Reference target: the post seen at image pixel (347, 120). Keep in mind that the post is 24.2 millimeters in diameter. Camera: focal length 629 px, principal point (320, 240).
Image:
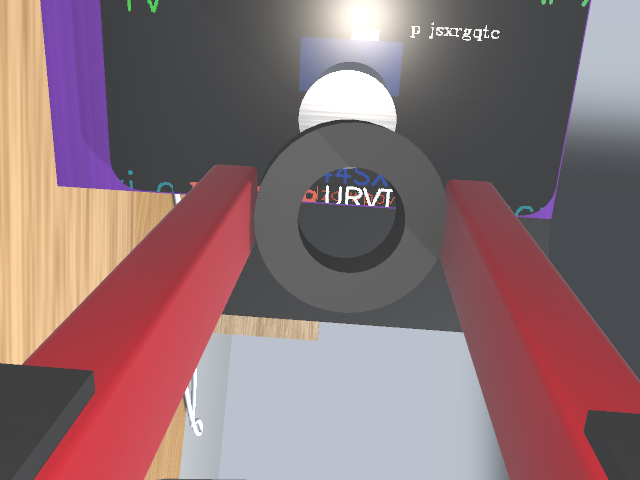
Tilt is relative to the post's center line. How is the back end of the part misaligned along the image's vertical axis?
Tilted up
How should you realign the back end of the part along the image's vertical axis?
Tilt it down
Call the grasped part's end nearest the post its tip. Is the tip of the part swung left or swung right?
It's swung left.
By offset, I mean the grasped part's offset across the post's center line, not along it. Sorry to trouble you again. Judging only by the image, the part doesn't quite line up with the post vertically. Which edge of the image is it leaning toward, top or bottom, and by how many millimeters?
Bottom, 21.3 mm
